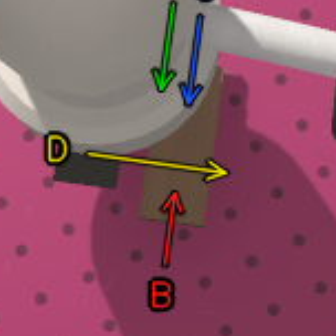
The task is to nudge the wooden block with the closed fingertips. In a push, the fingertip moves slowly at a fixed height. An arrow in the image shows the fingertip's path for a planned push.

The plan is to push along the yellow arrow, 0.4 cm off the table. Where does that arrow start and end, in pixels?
From (87, 153) to (225, 172)

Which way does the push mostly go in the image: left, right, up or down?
right

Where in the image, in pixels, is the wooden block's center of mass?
(182, 144)

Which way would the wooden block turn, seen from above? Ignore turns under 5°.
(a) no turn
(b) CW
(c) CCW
c
